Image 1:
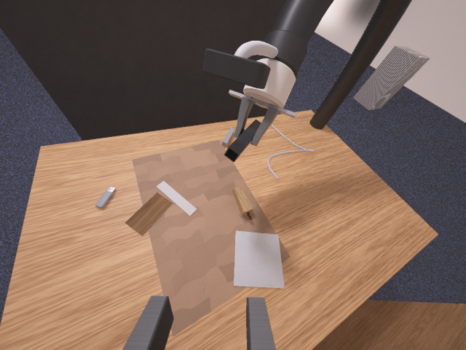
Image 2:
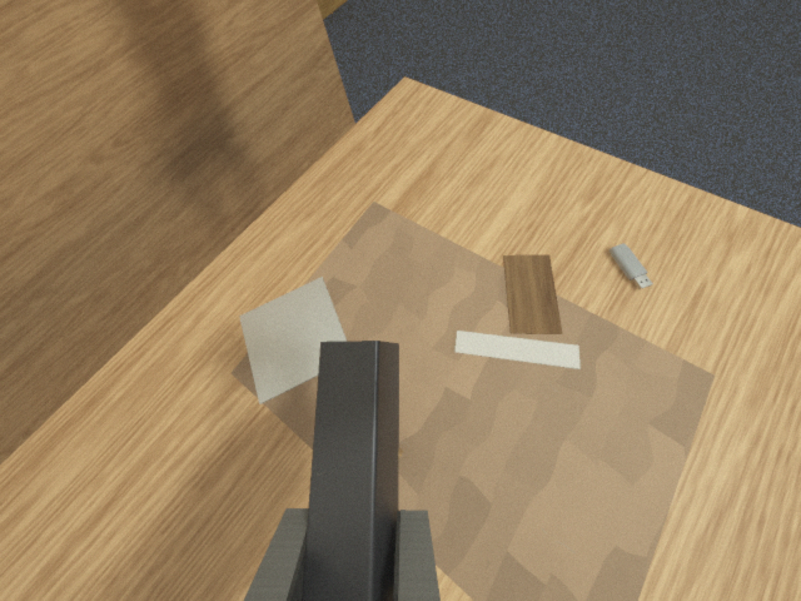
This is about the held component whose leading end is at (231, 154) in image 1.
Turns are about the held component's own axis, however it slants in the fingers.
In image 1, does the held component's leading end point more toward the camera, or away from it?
Toward

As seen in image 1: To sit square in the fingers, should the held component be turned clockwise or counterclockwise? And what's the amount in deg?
Counterclockwise, 17 degrees

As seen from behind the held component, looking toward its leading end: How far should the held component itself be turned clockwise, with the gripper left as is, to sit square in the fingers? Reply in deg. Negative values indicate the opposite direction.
+17
